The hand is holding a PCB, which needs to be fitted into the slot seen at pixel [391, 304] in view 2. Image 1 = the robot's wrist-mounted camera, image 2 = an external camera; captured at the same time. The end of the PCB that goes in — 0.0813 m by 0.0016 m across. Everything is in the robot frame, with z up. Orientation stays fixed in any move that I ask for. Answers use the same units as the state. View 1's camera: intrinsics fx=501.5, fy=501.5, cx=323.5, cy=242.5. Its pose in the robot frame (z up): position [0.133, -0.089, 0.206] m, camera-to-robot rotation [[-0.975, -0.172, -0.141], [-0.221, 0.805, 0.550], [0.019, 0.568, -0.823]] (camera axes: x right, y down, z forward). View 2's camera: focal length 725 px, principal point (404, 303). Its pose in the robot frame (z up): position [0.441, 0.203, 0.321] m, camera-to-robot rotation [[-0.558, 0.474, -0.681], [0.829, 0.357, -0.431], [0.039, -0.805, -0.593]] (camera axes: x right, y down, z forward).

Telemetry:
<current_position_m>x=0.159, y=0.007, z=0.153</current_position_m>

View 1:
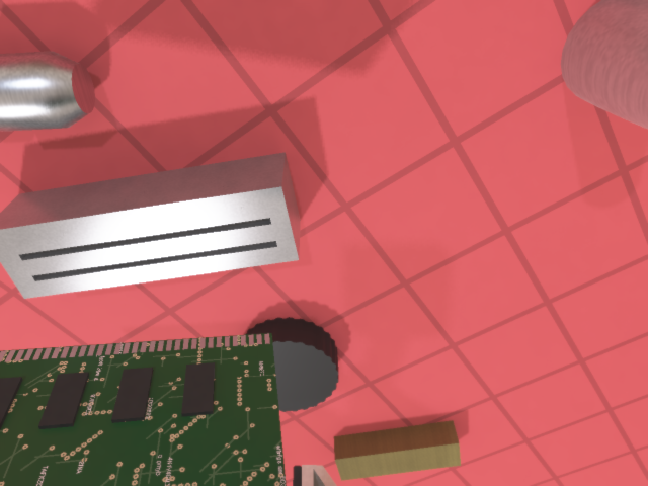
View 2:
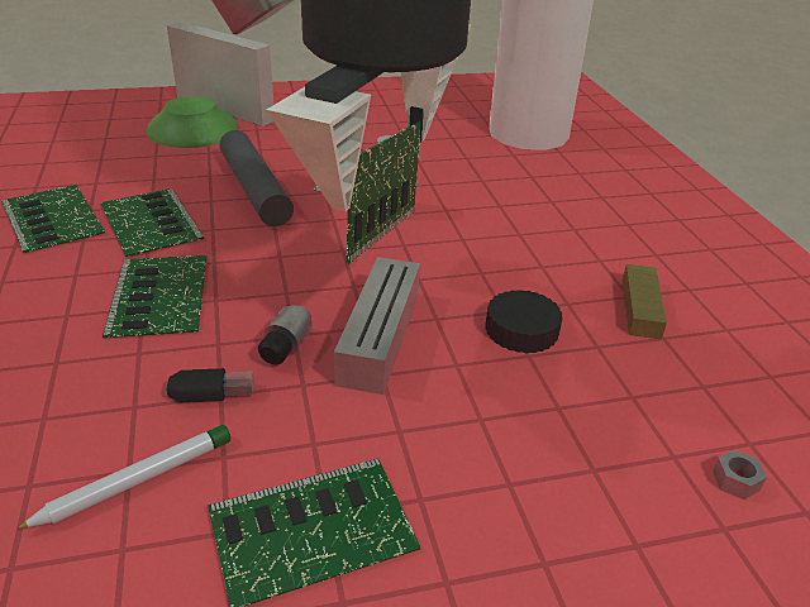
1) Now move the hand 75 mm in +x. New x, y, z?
x=0.234, y=0.007, z=0.153
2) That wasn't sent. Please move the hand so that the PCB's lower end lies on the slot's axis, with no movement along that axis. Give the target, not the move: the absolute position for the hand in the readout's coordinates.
x=0.159, y=0.014, z=0.153
